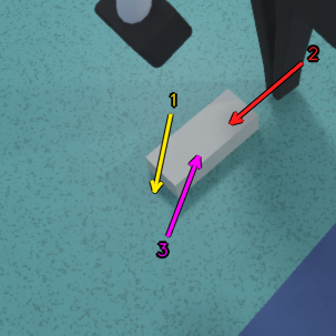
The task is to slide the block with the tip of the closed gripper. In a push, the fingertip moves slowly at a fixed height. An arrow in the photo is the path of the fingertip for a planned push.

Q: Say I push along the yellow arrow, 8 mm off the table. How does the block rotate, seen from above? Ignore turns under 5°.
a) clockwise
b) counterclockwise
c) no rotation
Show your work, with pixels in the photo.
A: The push goes from [170, 115] to [154, 191].
In the photo, it goes mostly down.
The center of mass is at [203, 142].
The push's line passes left of the center of mass.
Pushing down, left of the center of mass, turns it counterclockwise.
Answer: b
